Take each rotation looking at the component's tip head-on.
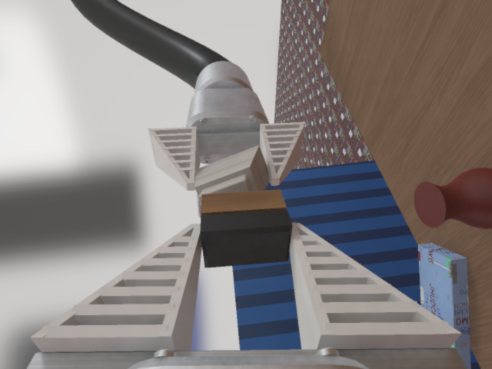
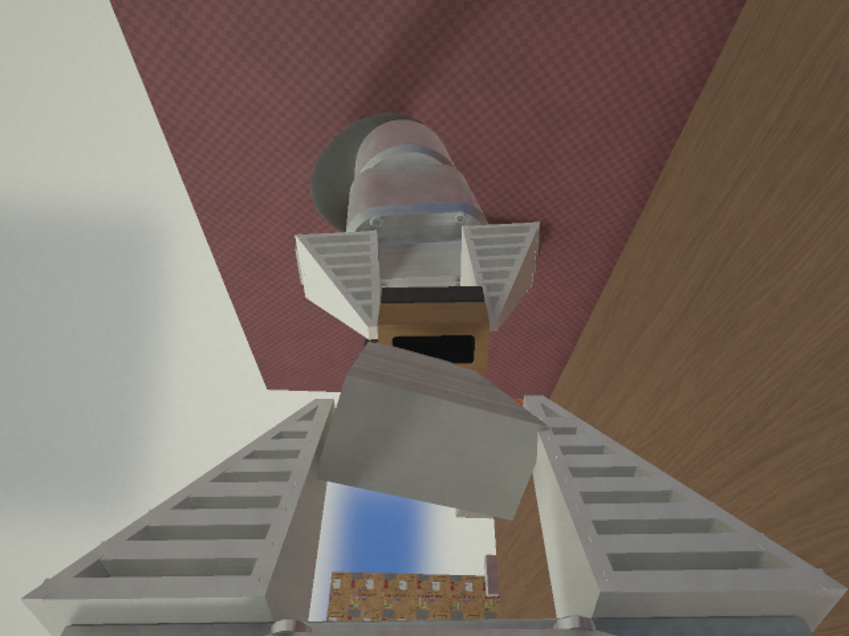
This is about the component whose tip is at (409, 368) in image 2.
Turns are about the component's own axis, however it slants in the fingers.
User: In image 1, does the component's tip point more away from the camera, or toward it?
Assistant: Toward
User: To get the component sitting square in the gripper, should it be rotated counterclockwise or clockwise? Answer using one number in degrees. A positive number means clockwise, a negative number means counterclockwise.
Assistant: 19
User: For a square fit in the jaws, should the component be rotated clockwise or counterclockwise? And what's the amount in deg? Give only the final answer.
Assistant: 19° clockwise
